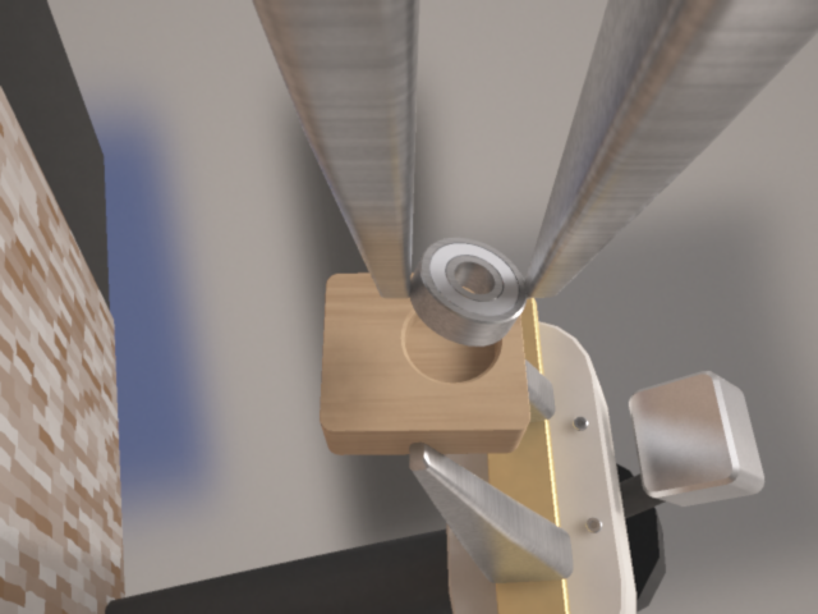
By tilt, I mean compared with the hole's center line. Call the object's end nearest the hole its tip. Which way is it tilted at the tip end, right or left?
left
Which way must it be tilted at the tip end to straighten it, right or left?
right
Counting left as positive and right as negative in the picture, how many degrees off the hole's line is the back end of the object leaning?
-14°
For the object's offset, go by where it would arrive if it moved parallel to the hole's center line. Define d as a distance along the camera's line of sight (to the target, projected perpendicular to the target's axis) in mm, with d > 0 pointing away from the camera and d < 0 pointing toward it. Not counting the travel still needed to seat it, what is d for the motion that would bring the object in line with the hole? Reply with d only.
4.5
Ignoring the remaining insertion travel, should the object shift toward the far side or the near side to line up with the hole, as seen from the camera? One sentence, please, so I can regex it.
It should shift toward the far side.
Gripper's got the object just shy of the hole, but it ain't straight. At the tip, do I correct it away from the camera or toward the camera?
Away
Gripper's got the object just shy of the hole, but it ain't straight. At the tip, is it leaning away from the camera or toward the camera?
Toward
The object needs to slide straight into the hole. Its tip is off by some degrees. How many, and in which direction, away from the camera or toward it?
15 degrees, toward the camera.
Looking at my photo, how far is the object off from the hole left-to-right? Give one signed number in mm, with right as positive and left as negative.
+0.9 mm
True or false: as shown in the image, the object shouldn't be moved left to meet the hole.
False
